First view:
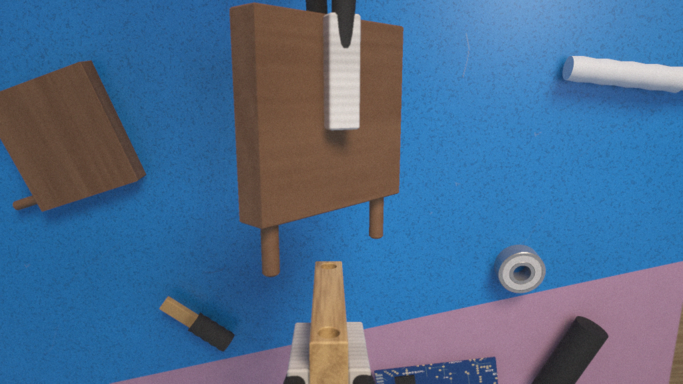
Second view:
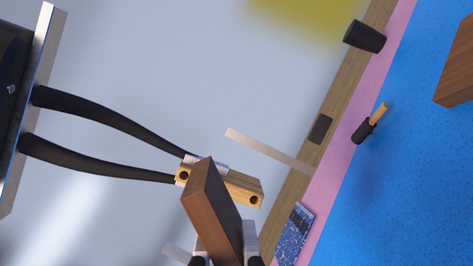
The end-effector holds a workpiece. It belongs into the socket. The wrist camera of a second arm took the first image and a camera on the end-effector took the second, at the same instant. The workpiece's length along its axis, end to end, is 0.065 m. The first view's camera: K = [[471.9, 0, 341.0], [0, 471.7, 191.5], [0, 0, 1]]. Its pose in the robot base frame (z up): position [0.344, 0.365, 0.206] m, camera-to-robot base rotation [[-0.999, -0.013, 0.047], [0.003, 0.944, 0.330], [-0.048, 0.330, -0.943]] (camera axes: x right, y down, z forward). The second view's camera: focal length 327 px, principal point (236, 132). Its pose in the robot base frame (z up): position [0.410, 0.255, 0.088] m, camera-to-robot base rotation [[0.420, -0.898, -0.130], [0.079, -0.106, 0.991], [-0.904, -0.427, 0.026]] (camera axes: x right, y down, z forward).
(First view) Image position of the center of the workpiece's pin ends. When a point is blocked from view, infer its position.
(329, 253)

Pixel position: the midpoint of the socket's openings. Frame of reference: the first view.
(328, 294)

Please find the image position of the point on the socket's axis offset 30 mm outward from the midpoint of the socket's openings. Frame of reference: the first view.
(328, 192)

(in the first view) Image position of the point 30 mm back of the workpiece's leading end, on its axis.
(328, 151)

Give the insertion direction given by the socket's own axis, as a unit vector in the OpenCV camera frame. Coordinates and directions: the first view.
[0.00, 0.97, 0.22]

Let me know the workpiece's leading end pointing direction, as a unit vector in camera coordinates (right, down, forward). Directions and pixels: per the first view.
[0.00, 0.98, 0.21]

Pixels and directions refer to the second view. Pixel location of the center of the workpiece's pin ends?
(226, 197)

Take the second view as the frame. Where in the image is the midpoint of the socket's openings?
(219, 187)

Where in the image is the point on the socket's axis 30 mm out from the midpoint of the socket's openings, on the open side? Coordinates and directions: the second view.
(217, 207)

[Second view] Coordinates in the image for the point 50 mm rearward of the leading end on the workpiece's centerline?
(226, 241)

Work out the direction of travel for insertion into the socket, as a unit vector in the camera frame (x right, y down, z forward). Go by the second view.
[-0.02, -0.15, 0.99]

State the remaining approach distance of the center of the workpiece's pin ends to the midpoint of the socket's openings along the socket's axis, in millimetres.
11 mm

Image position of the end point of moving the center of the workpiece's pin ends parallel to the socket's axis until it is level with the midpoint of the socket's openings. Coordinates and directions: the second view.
(226, 190)

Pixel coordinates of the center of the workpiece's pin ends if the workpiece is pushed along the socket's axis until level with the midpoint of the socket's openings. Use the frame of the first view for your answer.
(329, 287)

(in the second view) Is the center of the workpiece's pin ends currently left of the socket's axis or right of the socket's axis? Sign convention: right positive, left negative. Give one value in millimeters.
4

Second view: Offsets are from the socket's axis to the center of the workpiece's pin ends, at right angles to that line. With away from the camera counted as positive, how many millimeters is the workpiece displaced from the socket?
1 mm

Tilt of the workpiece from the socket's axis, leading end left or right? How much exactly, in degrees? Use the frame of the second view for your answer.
left, 1°

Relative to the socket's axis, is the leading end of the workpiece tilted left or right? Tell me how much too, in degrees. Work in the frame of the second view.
left, 1°

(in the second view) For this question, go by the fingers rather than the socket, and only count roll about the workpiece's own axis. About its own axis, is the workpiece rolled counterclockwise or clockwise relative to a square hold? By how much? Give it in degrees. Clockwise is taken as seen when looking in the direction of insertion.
counterclockwise, 26°

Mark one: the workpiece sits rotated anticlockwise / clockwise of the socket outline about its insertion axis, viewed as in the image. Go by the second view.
clockwise

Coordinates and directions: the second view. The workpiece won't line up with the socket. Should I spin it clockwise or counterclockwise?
Spin it 45° counterclockwise.
